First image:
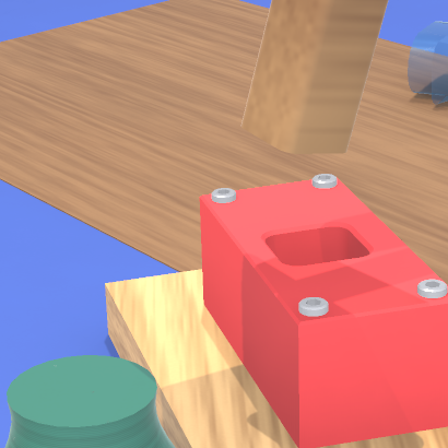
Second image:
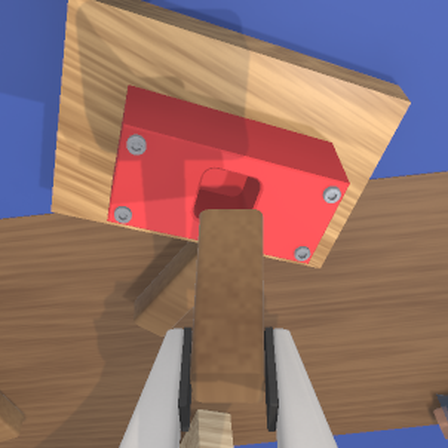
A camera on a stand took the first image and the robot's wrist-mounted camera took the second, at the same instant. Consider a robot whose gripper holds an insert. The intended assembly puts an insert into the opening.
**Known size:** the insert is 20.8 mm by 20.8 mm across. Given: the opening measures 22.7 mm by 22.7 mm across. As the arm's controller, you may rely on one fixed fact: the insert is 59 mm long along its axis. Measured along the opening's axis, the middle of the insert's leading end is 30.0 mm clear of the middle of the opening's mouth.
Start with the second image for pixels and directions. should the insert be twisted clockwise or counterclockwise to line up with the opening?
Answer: clockwise

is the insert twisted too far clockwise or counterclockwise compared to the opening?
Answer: counterclockwise

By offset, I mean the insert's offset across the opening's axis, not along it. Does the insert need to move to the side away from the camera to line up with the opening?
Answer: Yes

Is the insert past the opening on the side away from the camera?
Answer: No

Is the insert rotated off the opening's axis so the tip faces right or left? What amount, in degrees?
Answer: 7 deg right

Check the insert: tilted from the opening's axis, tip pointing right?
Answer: yes

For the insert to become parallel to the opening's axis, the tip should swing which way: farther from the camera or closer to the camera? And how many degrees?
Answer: 13 deg farther

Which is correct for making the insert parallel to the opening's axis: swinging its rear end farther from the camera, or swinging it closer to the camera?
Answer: closer

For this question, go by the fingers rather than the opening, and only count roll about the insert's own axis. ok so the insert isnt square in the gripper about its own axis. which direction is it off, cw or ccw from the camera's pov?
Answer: ccw
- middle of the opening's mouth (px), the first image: (316, 243)
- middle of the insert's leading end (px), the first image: (293, 138)
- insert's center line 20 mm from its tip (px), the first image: (313, 60)
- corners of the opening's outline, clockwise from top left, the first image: (260, 233), (343, 221), (374, 253), (287, 266)
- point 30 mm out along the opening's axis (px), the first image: (315, 132)
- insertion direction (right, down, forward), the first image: [0.09, 0.90, 0.43]
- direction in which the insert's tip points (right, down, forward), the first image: [-0.17, 0.90, 0.41]
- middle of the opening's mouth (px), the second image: (226, 200)
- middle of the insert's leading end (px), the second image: (231, 230)
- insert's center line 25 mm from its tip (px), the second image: (230, 291)
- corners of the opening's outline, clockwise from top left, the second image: (206, 167), (264, 181), (244, 230), (190, 218)
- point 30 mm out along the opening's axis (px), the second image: (233, 247)
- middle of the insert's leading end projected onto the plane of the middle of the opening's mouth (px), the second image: (225, 184)
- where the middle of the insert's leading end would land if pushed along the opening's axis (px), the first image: (294, 250)
